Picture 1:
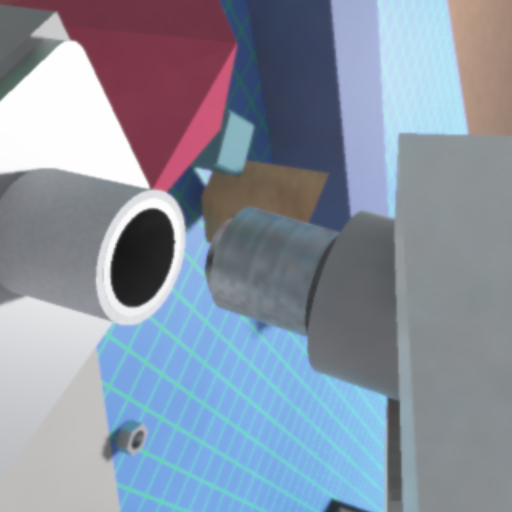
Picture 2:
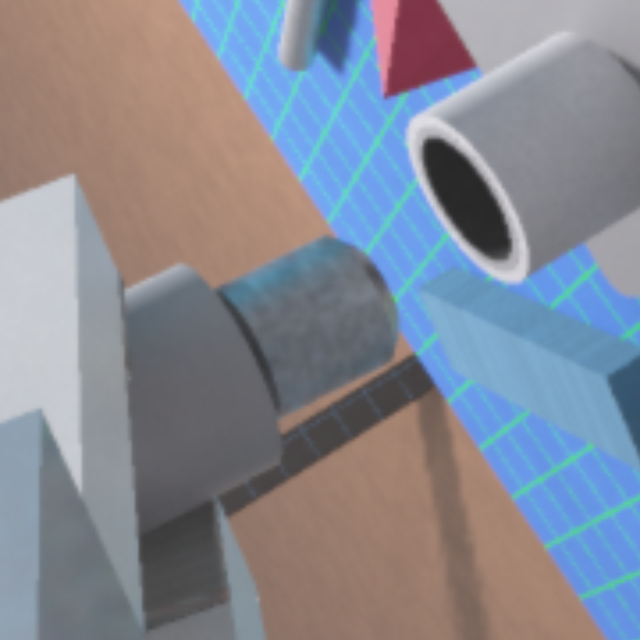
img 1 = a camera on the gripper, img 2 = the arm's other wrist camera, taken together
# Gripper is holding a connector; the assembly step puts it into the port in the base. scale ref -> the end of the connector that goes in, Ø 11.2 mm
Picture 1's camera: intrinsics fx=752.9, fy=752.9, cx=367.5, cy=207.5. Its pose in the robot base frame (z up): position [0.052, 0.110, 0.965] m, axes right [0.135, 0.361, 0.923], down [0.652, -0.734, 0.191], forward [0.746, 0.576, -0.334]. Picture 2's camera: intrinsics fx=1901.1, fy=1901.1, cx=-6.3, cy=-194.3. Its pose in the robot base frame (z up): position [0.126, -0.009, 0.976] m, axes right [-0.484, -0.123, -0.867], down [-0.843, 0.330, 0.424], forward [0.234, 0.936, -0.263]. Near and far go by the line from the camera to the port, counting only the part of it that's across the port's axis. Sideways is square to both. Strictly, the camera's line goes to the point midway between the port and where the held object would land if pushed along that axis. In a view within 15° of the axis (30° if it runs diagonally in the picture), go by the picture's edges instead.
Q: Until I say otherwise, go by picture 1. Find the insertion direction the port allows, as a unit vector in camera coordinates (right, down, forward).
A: [-0.92, -0.19, 0.33]

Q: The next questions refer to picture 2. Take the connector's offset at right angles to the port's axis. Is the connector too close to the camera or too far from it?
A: Too far

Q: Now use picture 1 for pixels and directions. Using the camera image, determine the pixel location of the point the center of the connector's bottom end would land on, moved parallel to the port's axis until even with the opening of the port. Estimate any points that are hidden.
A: (143, 233)

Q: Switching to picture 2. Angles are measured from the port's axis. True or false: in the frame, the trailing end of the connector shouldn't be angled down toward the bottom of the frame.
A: False

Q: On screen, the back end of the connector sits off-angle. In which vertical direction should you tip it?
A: Down

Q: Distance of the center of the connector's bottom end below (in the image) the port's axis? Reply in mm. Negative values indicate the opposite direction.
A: 2.4

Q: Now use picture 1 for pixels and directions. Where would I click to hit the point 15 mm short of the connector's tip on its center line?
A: (353, 293)

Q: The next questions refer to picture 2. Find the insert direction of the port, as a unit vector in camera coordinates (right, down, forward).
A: [0.87, -0.42, 0.26]

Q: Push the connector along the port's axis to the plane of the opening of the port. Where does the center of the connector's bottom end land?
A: (475, 228)

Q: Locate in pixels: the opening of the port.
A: (465, 198)

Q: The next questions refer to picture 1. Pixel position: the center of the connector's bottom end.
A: (225, 253)

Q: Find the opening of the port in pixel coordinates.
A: (144, 257)

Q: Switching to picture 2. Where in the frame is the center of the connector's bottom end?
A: (372, 290)

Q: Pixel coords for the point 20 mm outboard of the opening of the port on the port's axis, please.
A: (266, 317)

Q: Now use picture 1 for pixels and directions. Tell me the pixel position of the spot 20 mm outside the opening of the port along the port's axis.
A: (302, 298)

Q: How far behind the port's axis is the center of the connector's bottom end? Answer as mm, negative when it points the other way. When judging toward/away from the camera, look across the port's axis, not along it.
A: -1.4

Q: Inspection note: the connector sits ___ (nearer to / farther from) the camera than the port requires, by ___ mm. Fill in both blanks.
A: Nearer to, 1.4 mm

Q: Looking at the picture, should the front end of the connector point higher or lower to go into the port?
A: lower

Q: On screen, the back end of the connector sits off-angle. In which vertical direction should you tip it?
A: Up

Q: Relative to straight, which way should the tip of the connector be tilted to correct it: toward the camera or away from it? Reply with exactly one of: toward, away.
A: away

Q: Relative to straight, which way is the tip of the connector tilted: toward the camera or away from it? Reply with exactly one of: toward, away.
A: toward
